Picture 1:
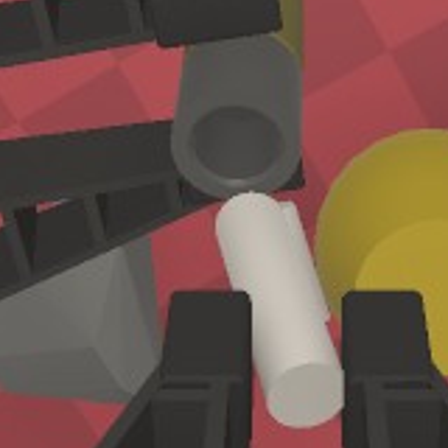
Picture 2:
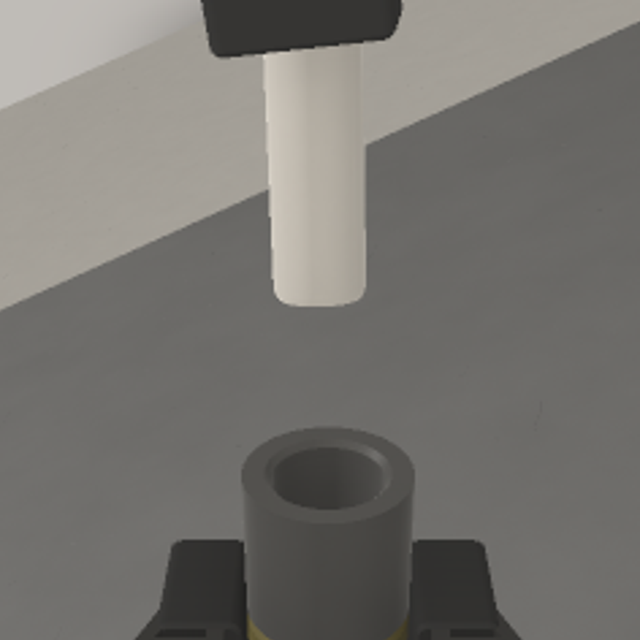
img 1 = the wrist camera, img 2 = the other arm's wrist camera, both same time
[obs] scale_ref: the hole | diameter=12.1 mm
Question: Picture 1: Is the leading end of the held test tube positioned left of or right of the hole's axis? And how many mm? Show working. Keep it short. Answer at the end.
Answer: Tip at [248, 219], hole at [236, 146]
Gap along the axis ≈ 19.0 mm
Pushed straight in, it lands at [253, 140]
Its miss has a component of 17.2 px right
Scale that way ≈ 7.18 px/mm
Offset = 17.2 / 7.18 = 2.4 mm
Answer: right, 2.4 mm

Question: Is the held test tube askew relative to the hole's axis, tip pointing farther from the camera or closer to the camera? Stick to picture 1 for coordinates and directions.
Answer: farther

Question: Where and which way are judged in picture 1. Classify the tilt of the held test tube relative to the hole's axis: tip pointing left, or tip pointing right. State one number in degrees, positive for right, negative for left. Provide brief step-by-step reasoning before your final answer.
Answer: Tip at [248, 219]
30 mm back along its center line: [295, 360]
If it were straight, that would be at [237, 375]
The difference has a component of 56.6 px right
At about 8.87 px/mm, that's 56.6 / 8.87 = 6.4 mm
Its tail end leans asin(6.4 / 30) = 12° that way, so its tip points left
Answer: -12

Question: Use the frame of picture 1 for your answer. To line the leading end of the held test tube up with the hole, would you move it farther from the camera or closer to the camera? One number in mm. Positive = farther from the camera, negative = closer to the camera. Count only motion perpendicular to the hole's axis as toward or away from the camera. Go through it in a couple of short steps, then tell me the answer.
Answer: Picture 1: tip at [248, 219], hole at [236, 146]
Picture 2: tip at [320, 296], hole at [328, 472]
Let g be the gap along the axis, d the offset away from picture 1's camera, and s the offset to the right in picture 1
s ≈ 2.4 mm
In picture 1 it looks 9.2 mm out along the axis: 0.54 g + 0.84 d - 0.01 s = 9.2
In picture 2 it looks 17.2 mm out along the axis: 0.83 g - 0.12 d + 0.54 s = 17.2
Solving: g = 19.0 mm, d = -1.2 mm
Answer: 1.2
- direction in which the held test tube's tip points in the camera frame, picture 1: [-0.21, -0.59, 0.78]
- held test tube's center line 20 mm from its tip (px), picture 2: [313, 81]
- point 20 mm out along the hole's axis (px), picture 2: [328, 299]
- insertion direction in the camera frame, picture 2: [0.00, 0.79, 0.61]
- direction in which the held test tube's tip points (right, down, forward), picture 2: [0.03, 0.91, 0.41]
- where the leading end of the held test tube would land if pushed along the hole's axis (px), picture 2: [320, 459]

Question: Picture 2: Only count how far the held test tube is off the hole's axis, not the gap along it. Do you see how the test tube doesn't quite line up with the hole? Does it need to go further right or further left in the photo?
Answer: It needs to go further right.

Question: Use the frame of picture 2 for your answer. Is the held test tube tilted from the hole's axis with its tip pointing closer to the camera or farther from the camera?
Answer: closer

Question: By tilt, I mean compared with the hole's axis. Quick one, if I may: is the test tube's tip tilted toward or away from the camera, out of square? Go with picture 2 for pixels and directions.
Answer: Toward
